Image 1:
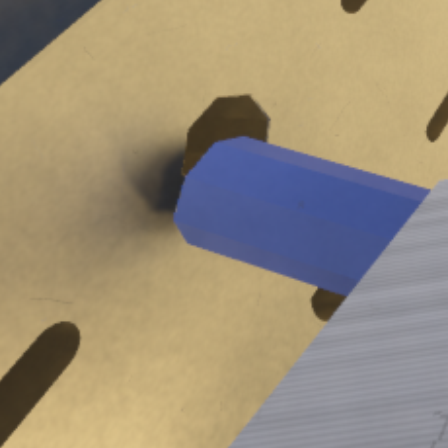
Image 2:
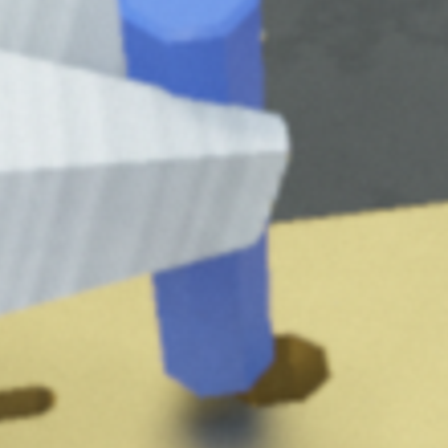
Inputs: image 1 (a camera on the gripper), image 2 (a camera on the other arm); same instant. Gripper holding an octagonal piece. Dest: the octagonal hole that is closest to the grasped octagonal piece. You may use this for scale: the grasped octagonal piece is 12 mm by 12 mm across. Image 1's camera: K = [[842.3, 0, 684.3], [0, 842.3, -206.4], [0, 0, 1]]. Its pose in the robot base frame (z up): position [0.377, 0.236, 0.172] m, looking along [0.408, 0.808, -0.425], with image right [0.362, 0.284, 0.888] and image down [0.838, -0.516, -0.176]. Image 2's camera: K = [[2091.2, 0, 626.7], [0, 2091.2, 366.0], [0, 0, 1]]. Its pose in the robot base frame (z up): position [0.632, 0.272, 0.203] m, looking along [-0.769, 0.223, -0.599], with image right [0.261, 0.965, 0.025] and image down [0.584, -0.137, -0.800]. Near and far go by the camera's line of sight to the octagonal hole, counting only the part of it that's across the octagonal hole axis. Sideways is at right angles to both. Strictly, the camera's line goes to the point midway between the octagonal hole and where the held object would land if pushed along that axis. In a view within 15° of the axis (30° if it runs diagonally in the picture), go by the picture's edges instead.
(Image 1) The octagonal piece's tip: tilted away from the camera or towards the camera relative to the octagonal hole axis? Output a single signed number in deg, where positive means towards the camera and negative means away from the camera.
14
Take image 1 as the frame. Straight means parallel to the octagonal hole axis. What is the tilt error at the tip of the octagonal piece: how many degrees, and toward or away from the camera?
14° toward the camera
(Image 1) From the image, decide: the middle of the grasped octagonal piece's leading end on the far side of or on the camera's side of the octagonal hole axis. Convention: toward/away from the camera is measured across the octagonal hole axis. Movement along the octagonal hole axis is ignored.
camera's side
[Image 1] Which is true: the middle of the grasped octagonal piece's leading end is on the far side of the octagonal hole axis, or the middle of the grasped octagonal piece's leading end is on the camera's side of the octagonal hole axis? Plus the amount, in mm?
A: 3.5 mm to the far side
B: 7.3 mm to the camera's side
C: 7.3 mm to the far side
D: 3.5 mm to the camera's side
D
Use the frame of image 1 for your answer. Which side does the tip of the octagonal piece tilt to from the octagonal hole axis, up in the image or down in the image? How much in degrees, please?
9° up
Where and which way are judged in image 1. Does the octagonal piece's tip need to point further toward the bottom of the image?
Yes
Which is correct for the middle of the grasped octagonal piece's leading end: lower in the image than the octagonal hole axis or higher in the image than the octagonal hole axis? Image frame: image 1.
lower
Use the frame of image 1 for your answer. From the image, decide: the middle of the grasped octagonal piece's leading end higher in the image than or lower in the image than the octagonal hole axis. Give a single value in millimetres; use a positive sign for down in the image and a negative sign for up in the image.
5.1
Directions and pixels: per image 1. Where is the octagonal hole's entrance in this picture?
(228, 144)
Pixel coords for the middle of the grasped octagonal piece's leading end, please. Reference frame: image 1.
(211, 186)
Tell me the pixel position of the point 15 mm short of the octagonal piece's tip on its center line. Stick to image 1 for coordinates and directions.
(311, 217)
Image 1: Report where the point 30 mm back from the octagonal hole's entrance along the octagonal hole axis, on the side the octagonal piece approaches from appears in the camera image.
(401, 156)
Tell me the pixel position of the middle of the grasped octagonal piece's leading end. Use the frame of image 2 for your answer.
(216, 351)
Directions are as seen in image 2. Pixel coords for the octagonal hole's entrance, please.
(274, 368)
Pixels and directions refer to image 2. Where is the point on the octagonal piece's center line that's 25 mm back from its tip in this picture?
(205, 217)
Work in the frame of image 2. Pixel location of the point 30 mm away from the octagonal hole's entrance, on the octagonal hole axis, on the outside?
(255, 149)
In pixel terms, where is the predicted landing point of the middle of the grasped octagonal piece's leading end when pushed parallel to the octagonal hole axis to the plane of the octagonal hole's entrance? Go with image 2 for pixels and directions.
(218, 375)
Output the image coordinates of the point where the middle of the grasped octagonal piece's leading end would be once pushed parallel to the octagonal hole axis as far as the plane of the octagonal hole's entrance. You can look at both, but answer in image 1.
(193, 184)
